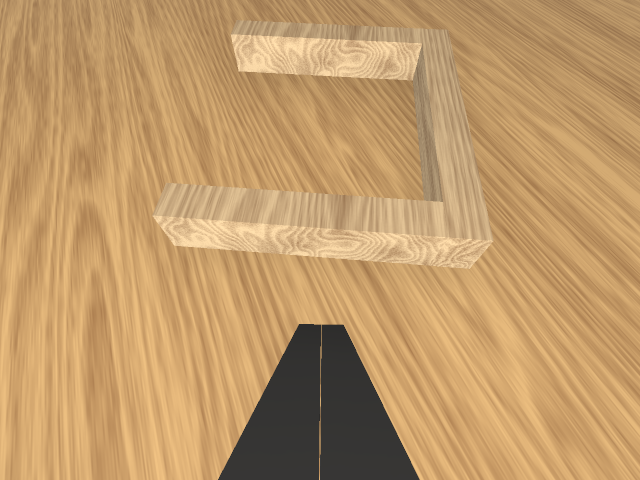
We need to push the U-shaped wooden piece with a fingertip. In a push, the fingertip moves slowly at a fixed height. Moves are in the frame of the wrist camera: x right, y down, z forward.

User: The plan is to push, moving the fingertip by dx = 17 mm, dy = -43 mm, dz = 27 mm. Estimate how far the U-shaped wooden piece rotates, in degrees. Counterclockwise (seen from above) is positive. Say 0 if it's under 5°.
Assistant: 0
